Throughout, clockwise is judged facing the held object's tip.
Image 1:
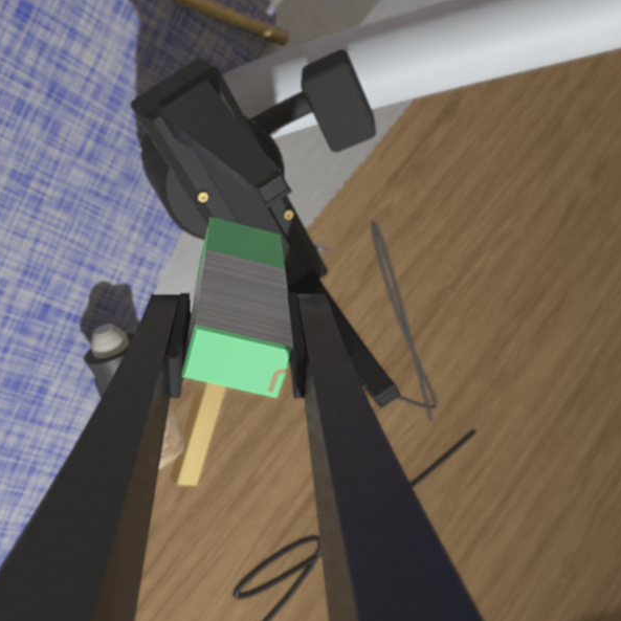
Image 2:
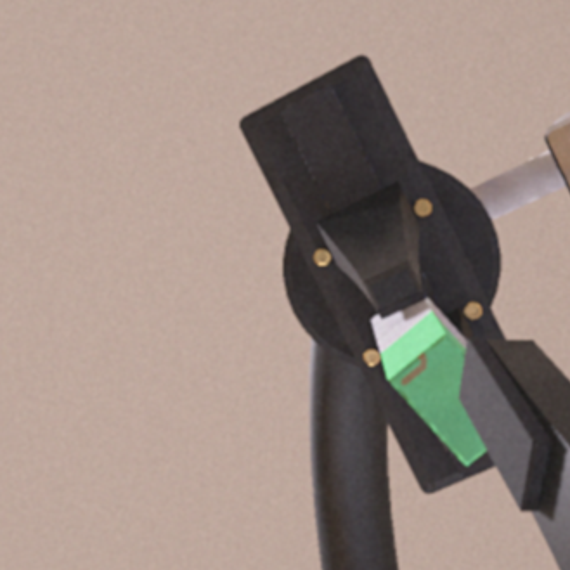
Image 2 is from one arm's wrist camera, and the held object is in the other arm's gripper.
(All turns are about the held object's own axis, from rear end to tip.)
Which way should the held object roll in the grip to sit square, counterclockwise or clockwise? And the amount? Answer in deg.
clockwise, 15°

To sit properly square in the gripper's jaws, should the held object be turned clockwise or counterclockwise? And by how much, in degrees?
clockwise, 15°

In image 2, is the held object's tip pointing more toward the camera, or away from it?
toward

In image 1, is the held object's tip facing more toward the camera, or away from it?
away
